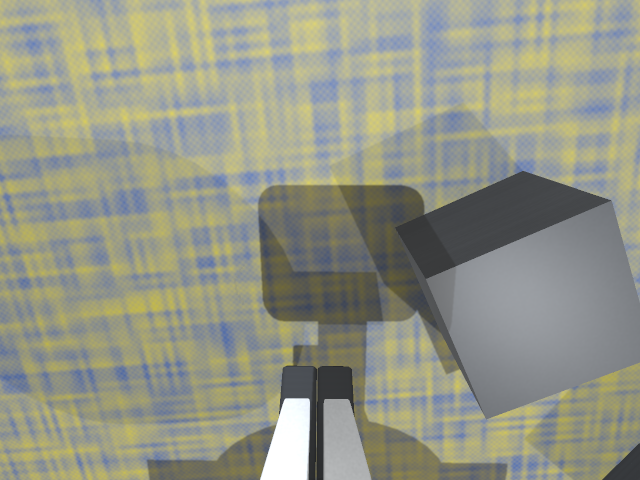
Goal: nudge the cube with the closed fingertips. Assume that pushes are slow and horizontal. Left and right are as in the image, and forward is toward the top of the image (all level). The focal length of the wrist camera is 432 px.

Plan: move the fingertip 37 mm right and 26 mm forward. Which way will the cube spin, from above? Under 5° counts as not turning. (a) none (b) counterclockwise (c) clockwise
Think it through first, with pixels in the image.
The push goes from (317, 375) to (464, 285).
In the image, it goes mostly right.
The center of mass is at (506, 283). Projected to the push's height, it's at (515, 291).
The push's line passes above the center of mass.
Pushing right, above the center of mass, turns it clockwise.
Answer: c
